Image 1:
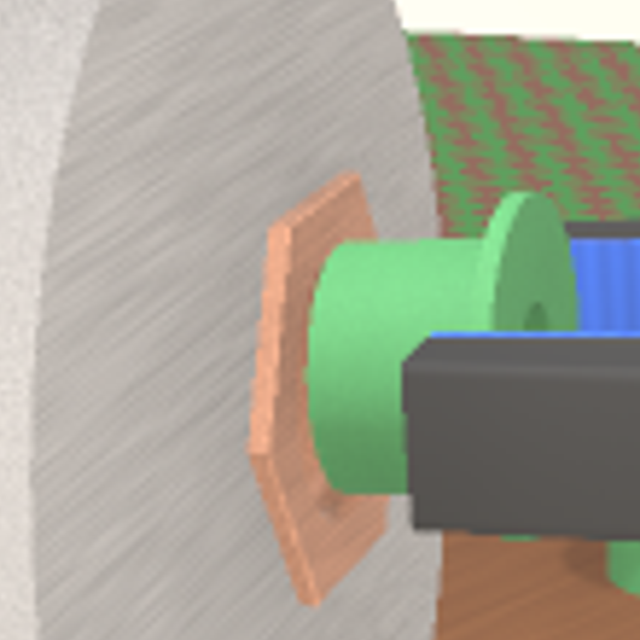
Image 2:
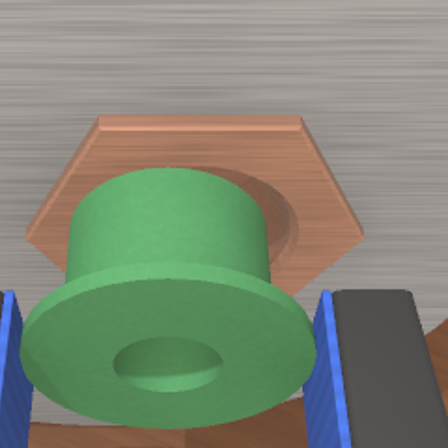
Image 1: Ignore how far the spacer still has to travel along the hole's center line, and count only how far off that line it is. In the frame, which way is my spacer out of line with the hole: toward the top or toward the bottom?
top
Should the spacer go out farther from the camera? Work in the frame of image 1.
Yes
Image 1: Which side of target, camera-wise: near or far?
Near.
